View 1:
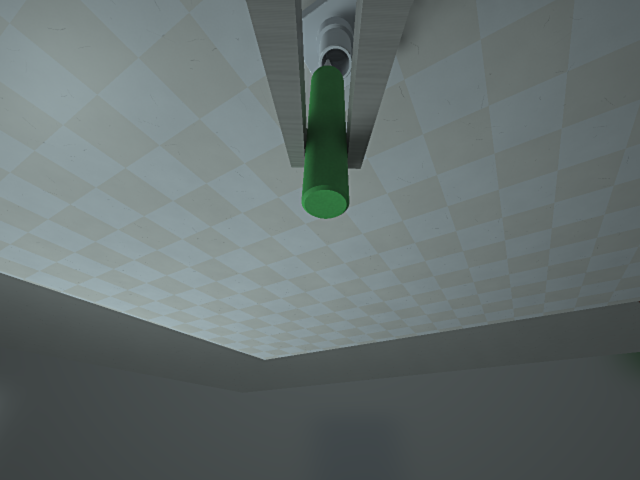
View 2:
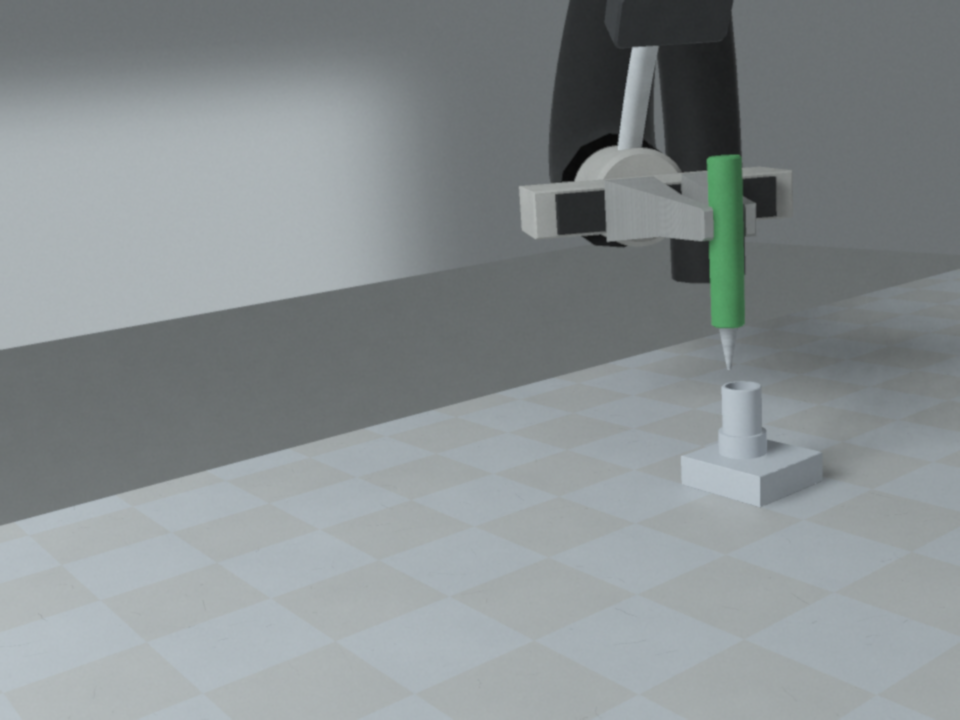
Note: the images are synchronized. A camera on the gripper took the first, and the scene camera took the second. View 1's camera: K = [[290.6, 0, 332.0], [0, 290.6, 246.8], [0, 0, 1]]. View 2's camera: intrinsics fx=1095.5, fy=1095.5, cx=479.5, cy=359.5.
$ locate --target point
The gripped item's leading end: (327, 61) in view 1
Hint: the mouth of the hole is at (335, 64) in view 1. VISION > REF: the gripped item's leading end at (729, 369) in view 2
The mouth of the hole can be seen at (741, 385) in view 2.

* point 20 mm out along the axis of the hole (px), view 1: (335, 82)
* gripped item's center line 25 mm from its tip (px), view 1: (327, 86)
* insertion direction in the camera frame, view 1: [0.00, -0.82, 0.57]
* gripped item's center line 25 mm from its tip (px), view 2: (728, 317)
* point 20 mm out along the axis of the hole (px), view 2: (740, 344)
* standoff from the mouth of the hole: 7.5 mm
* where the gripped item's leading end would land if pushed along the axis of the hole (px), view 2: (729, 384)
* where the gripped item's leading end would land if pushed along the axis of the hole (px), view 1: (327, 54)
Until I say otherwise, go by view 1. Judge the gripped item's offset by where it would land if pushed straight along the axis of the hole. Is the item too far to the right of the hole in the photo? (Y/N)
N
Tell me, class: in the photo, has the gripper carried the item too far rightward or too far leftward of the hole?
It has carried it too far leftward.
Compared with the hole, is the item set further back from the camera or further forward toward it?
Further forward
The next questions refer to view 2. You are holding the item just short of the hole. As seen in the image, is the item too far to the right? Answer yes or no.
No
